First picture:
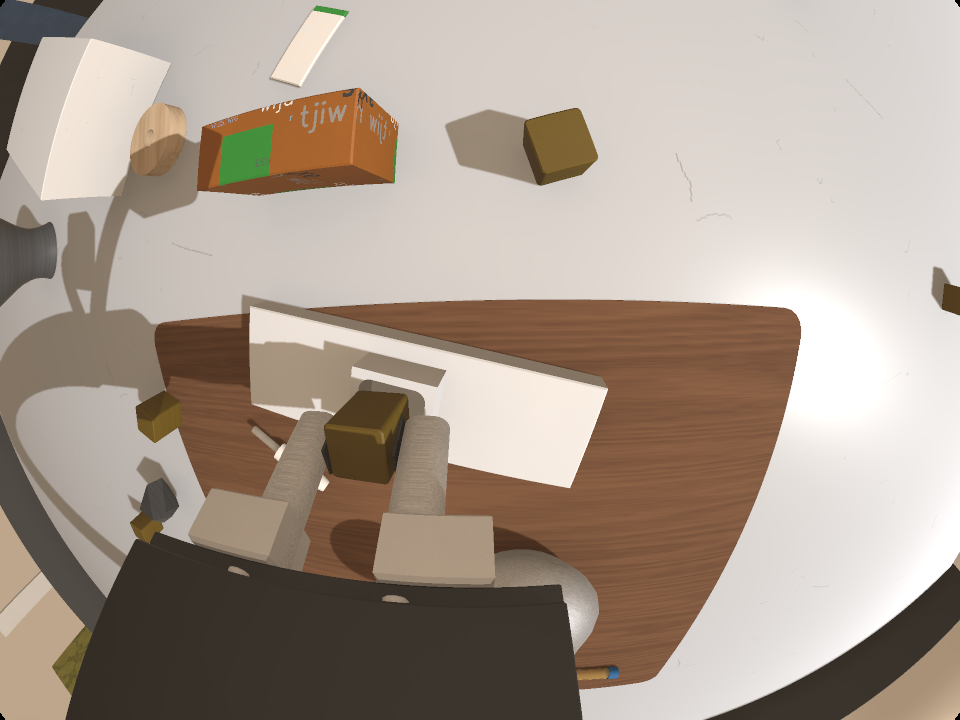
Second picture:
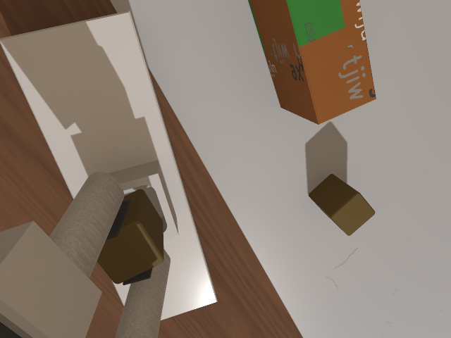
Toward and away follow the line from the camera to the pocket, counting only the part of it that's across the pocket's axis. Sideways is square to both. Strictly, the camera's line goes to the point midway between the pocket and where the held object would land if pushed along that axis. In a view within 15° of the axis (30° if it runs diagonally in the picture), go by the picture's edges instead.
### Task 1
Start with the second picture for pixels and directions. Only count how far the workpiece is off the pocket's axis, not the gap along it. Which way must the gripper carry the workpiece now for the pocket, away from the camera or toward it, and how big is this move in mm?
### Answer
Away from the camera, 1 mm.
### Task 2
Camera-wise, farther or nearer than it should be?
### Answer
Nearer
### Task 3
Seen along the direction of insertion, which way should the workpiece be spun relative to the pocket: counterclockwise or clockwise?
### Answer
It should be spun clockwise.
